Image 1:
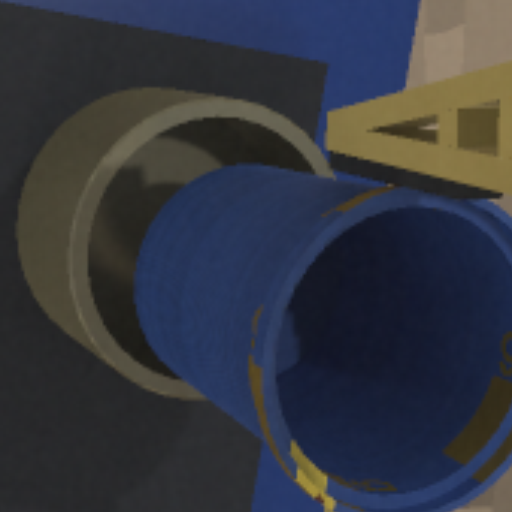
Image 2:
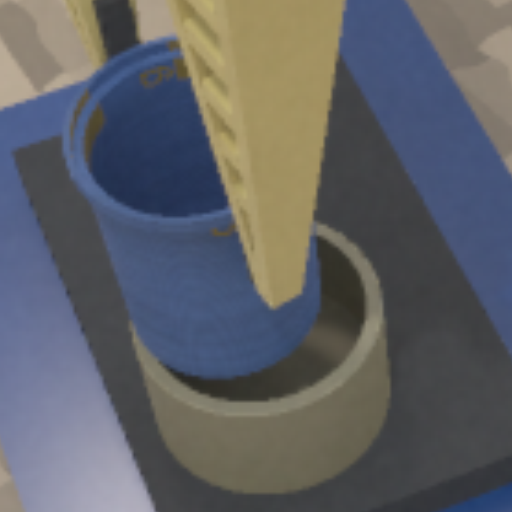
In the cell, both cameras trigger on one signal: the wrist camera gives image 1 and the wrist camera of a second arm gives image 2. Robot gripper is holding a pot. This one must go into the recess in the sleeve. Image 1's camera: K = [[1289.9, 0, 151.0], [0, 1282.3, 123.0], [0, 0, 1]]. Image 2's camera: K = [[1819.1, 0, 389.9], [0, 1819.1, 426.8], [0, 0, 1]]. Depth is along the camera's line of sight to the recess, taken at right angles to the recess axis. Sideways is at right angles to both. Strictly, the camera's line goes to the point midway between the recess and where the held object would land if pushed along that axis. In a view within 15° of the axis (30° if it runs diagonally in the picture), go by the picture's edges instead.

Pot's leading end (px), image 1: [242, 278]
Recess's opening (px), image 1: [215, 250]
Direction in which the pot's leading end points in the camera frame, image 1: [-0.37, -0.09, 0.92]
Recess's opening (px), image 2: [256, 309]
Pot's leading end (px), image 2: [225, 299]
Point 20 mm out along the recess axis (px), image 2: [240, 228]
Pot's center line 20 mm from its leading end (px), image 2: [208, 217]
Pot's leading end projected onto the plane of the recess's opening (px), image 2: [226, 304]
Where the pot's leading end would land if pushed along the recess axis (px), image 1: [237, 276]
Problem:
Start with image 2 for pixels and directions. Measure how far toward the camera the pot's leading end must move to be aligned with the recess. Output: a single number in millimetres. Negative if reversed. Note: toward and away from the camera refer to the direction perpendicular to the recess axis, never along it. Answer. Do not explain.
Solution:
2
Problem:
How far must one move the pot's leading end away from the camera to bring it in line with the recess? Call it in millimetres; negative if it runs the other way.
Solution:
-2
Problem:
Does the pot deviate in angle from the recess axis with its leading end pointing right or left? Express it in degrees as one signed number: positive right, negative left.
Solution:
0
